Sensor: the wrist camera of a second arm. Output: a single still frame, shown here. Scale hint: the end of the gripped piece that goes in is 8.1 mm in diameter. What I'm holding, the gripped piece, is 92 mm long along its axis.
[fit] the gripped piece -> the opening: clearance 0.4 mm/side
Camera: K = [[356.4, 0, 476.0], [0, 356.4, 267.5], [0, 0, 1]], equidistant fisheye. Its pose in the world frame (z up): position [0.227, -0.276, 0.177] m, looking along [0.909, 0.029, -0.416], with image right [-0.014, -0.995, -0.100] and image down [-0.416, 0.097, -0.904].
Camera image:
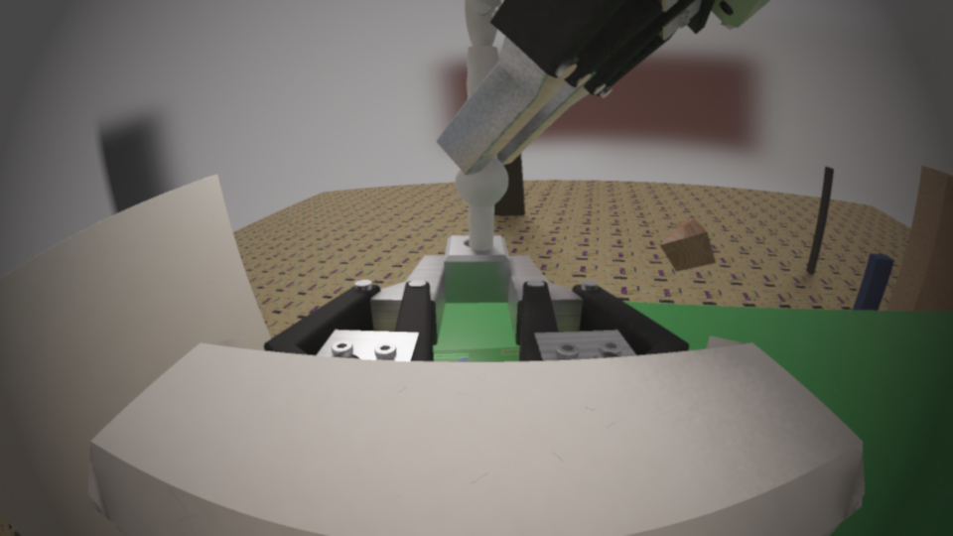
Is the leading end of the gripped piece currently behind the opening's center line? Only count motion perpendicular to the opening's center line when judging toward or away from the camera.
no
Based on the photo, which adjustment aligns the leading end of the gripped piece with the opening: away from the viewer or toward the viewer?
away
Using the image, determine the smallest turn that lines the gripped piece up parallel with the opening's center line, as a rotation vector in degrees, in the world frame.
[0, 0, 0]
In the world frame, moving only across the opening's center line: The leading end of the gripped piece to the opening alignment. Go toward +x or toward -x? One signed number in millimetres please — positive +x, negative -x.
+3.8
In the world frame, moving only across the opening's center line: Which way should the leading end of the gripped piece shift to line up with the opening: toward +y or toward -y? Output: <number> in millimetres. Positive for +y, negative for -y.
+1.2
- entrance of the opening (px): (477, 242)
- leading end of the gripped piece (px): (481, 246)
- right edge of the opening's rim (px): (490, 242)
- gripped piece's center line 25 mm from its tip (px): (481, 172)
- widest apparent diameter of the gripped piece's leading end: 23 px
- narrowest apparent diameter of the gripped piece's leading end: 8 px
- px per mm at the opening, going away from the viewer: 1.0
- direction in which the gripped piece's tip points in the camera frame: [0.00, 0.91, 0.42]
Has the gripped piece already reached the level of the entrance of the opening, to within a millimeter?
yes
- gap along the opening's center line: 0.2 mm
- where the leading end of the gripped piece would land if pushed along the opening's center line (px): (481, 246)
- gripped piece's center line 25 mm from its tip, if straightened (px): (481, 172)
